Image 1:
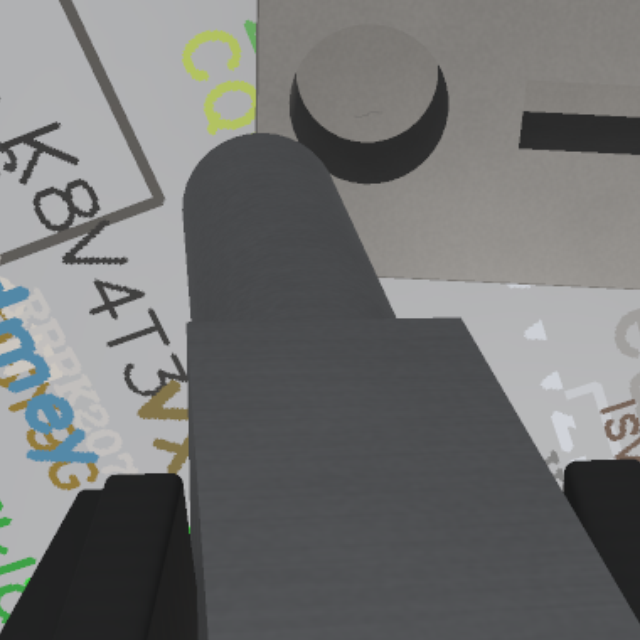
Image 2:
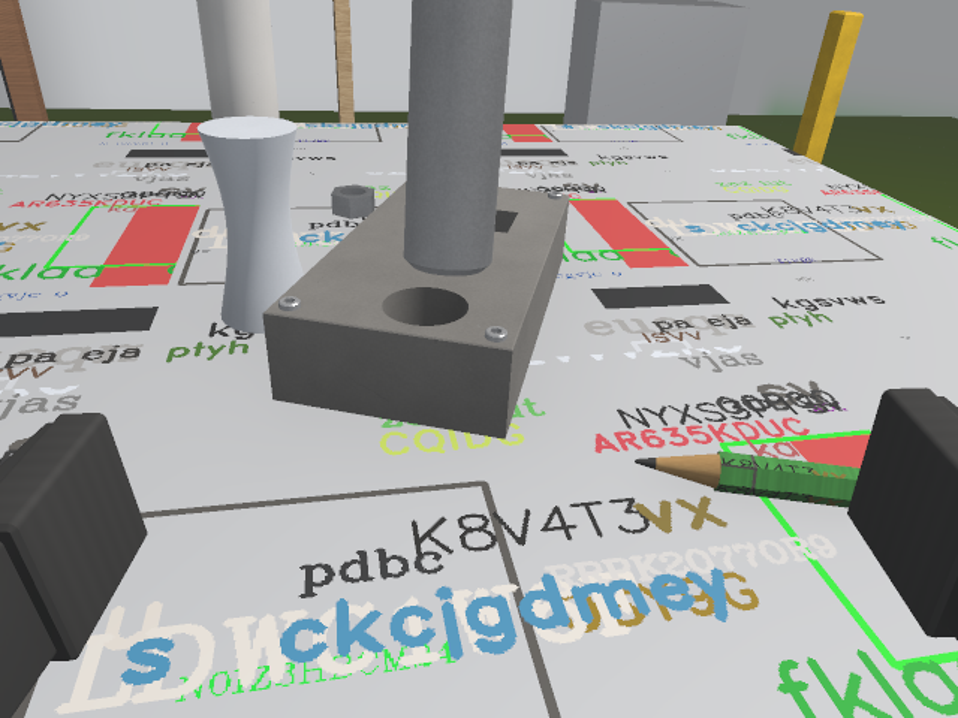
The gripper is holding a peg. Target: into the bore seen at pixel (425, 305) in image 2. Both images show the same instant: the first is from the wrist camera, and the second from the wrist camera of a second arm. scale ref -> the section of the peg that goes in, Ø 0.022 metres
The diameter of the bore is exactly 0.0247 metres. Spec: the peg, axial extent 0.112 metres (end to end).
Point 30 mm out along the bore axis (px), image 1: [372, 163]
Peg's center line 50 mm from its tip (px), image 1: [299, 357]
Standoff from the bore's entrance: 20 mm
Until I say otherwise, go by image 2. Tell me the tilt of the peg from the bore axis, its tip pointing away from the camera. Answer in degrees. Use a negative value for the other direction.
-9
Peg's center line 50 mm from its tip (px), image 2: [459, 49]
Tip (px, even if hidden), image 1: [259, 205]
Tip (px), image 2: [447, 266]
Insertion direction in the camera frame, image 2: [-0.05, 0.86, 0.51]
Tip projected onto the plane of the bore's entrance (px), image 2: [445, 335]
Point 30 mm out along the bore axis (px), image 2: [426, 203]
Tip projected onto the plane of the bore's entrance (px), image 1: [268, 164]
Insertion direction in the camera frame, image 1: [-0.01, -0.48, 0.88]
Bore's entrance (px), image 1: [369, 106]
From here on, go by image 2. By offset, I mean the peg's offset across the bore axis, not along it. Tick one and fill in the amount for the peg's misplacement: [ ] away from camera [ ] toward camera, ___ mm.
Toward camera, 17 mm
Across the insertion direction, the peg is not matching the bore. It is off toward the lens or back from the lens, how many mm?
Toward the lens, 17 mm.
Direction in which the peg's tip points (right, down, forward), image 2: [-0.07, 0.92, 0.37]
